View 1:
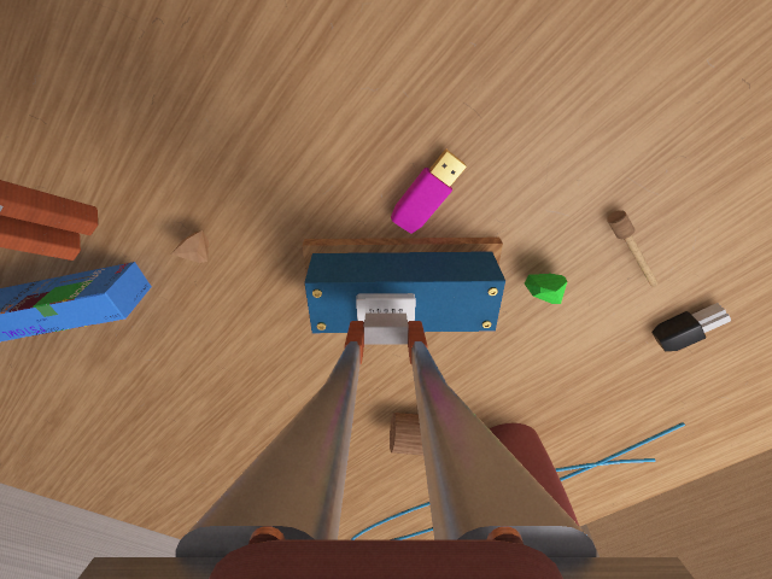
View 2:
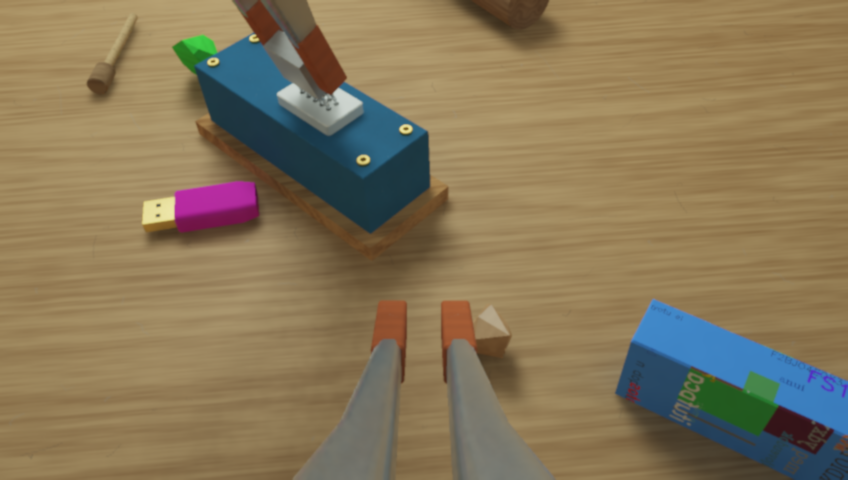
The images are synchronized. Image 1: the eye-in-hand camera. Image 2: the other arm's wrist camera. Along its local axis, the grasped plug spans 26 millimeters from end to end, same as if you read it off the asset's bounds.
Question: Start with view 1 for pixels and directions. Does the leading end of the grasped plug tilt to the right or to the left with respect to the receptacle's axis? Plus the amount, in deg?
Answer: 0.4° right
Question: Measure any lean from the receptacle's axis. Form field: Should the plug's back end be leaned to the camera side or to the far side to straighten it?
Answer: The back end should be leaned 19.6° to the far side.
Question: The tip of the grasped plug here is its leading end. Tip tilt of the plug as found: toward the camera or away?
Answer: As found, the tip is tilted 19.6° away from the camera.
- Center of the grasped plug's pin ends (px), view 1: [385, 314]
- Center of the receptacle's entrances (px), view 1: [386, 313]
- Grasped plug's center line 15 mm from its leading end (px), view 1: [385, 326]
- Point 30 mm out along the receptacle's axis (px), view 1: [386, 358]
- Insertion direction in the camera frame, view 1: [-0.01, -0.58, 0.82]
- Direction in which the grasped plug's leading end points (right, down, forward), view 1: [0.00, -0.27, 0.96]
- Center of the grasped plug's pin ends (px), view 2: [318, 95]
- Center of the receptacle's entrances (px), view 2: [319, 97]
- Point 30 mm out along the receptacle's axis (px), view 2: [306, 24]
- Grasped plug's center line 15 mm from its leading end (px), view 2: [302, 69]
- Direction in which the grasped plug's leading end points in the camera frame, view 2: [0.25, 0.42, 0.87]
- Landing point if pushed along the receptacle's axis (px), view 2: [319, 97]
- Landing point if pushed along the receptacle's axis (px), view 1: [385, 313]
